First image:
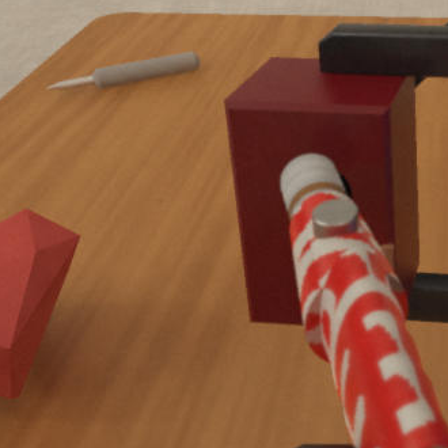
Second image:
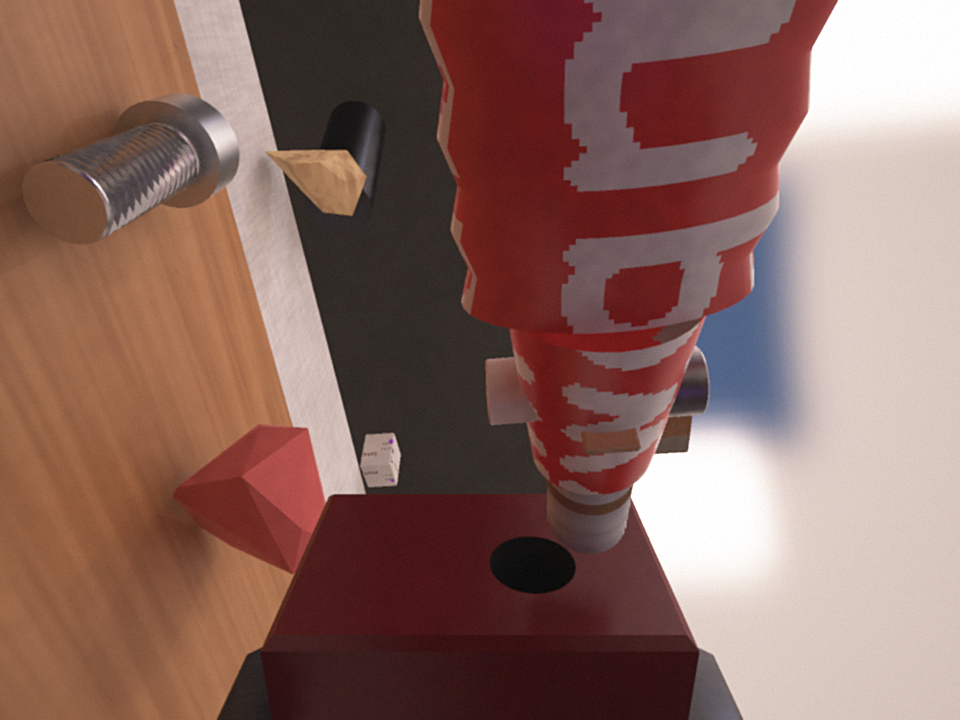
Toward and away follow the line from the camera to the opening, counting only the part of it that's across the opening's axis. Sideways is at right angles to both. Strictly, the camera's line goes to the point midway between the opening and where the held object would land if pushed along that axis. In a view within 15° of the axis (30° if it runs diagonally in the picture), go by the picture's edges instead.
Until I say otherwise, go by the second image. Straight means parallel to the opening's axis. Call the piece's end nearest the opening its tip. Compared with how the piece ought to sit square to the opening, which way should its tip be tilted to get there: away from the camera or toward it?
Toward it
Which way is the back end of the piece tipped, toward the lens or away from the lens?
Toward the lens
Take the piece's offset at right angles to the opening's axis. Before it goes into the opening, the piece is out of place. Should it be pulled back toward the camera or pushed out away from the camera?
Pulled back
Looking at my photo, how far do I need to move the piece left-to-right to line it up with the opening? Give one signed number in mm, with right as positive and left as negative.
-4.0 mm
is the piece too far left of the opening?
no
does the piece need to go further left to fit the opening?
yes
